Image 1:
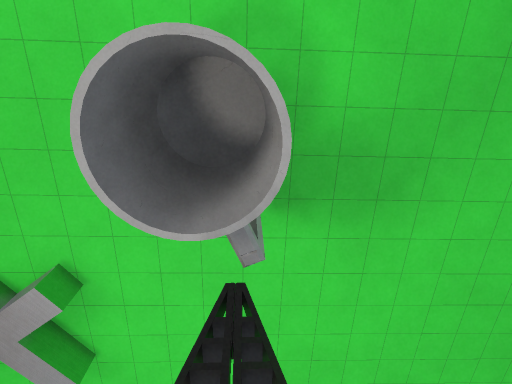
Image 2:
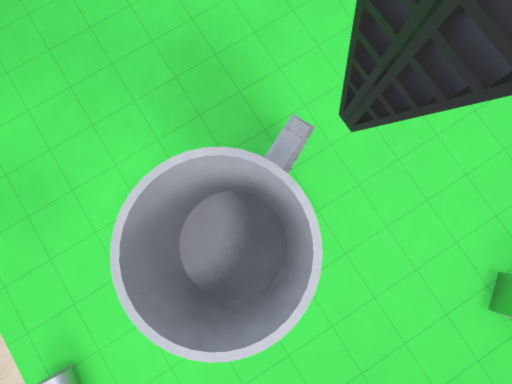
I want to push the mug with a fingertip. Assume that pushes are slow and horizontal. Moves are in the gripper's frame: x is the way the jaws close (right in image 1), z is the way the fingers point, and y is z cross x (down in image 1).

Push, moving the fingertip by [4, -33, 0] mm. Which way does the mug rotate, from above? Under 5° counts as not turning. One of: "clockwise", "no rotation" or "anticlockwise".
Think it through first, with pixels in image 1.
The push goes from [235, 290] to [241, 238].
In image 1, it goes mostly up.
The center of mass is at [208, 133]. Projected to the push's height, it's at [199, 147].
The push's line passes right of the center of mass.
Pushing up, right of the center of mass, turns it counterclockwise.
Answer: anticlockwise
